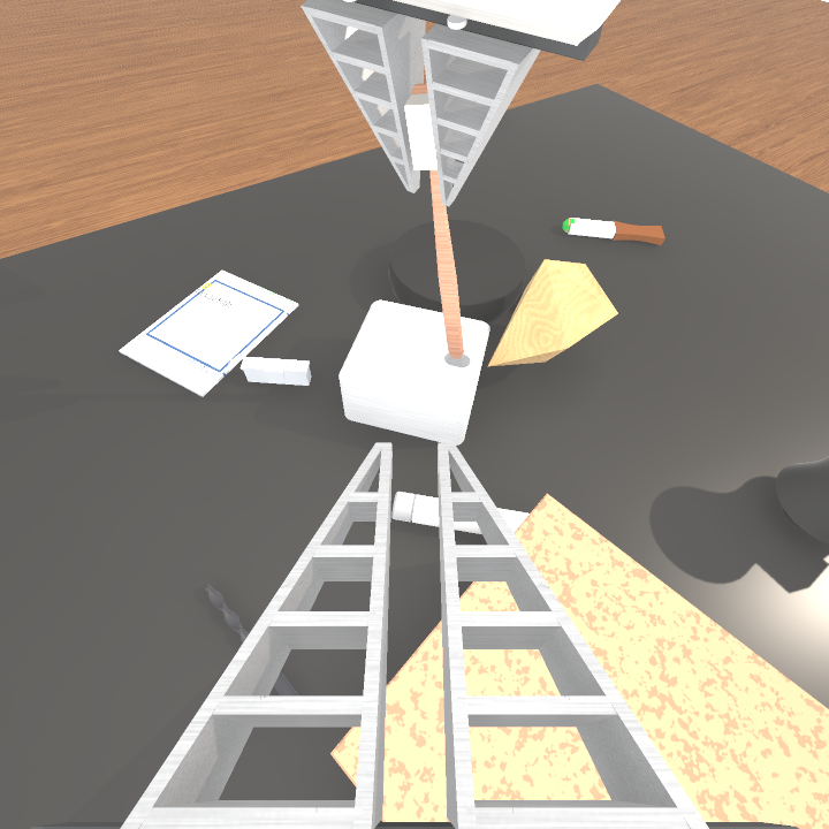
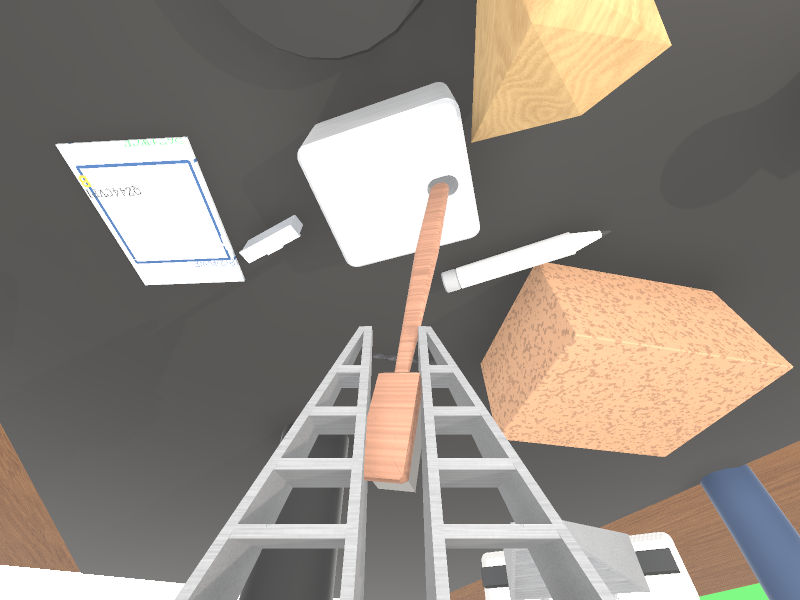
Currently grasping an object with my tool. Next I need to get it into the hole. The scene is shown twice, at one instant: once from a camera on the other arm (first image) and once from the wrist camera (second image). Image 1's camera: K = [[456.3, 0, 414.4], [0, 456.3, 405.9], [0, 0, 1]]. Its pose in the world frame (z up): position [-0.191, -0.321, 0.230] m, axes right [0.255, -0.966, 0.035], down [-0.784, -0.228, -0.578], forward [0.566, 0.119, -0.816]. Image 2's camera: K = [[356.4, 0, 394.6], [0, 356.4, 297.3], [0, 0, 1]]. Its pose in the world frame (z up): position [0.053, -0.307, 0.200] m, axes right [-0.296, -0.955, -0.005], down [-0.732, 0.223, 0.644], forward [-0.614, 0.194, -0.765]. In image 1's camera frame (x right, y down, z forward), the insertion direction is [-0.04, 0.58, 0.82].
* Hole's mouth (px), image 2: x=442, y=187
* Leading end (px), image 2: x=440, y=185
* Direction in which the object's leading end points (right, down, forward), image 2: [0.18, -0.68, 0.71]
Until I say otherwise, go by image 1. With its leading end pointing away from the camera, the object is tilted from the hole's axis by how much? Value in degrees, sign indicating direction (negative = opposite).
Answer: -0.4
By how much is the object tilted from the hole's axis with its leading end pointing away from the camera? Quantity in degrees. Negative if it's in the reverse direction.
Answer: -0.4
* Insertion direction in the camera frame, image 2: [0.01, -0.64, 0.76]
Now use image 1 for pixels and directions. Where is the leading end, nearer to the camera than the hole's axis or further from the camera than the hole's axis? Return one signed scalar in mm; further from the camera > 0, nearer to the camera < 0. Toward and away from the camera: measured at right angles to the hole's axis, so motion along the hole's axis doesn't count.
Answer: 1.5
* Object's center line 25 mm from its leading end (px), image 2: x=434, y=212
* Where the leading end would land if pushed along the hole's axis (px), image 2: x=440, y=184
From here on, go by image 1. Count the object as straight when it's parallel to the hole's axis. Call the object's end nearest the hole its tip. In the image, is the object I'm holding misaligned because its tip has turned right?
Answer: Yes
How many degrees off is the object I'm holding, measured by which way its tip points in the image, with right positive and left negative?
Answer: 11.0°
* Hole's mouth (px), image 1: x=457, y=359
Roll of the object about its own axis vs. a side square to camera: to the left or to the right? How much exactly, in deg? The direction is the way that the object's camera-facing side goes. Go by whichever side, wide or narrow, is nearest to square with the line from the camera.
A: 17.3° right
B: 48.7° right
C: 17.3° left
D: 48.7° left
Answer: C
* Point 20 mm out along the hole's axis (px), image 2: x=447, y=206
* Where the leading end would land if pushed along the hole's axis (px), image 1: x=456, y=357
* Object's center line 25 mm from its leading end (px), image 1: x=452, y=323
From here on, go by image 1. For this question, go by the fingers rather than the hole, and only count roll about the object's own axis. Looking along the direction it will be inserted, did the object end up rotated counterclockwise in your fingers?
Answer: Yes
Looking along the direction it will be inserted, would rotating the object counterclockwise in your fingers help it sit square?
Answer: No
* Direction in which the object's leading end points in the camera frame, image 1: [0.15, 0.60, 0.78]
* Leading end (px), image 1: x=456, y=356
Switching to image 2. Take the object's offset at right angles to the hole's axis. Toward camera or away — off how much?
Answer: 1.5 mm toward the camera.
